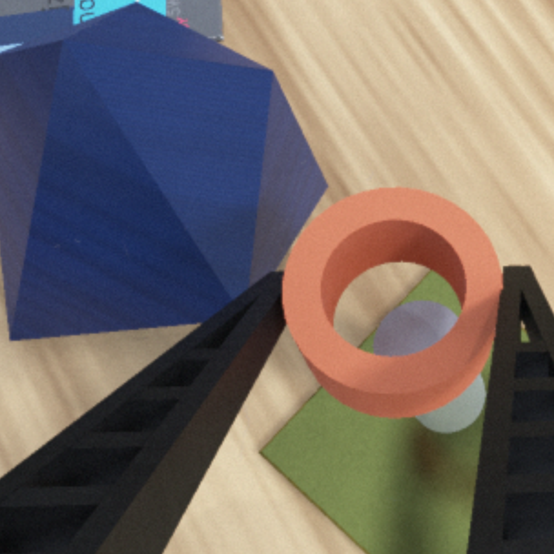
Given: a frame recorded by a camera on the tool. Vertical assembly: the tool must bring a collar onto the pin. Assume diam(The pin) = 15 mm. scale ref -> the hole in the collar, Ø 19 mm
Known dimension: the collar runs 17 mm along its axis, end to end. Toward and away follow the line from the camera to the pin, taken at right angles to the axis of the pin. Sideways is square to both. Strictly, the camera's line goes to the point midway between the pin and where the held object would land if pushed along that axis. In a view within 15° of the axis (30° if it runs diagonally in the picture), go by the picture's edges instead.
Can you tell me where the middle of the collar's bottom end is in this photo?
(398, 322)

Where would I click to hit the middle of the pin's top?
(419, 344)

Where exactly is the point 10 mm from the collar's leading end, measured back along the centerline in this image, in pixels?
(396, 302)

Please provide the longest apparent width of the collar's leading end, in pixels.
196

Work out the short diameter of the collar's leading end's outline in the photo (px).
184

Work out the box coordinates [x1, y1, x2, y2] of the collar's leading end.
[300, 232, 494, 418]

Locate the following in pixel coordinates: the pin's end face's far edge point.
(397, 306)

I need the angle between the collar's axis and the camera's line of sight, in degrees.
16

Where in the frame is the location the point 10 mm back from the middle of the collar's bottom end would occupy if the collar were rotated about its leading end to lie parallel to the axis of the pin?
(387, 302)

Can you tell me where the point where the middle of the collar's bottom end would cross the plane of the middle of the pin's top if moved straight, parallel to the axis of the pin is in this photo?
(411, 343)

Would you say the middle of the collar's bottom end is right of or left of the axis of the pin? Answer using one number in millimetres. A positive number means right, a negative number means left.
-1.0

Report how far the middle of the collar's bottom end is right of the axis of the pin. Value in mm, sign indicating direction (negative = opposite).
-1.0

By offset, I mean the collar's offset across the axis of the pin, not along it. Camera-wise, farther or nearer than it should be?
Farther

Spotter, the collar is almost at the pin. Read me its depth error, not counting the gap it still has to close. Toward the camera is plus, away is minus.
-1.0 mm
